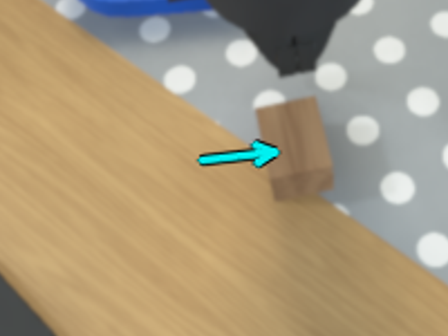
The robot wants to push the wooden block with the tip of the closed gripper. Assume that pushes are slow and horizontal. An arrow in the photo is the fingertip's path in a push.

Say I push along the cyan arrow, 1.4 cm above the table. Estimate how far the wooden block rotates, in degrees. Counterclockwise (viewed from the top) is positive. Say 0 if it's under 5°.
0

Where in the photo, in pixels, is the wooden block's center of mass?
(295, 149)

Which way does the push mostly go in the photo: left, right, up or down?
right

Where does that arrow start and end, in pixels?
From (202, 160) to (274, 152)
